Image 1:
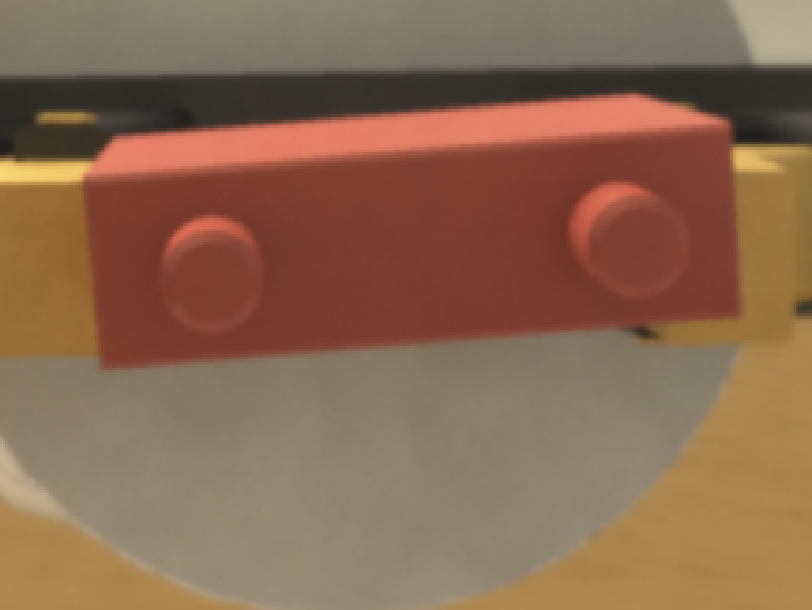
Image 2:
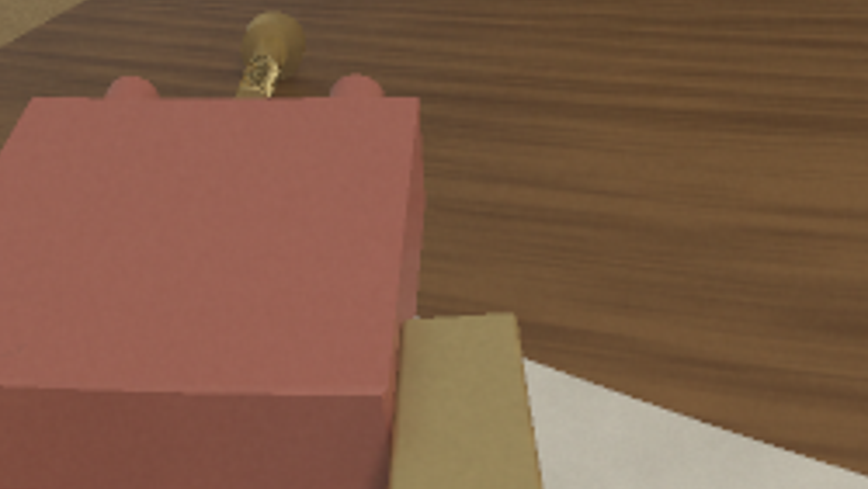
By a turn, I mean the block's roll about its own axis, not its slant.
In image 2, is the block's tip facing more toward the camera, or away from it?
Away

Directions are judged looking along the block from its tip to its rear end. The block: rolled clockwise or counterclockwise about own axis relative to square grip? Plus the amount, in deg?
3.8° counterclockwise
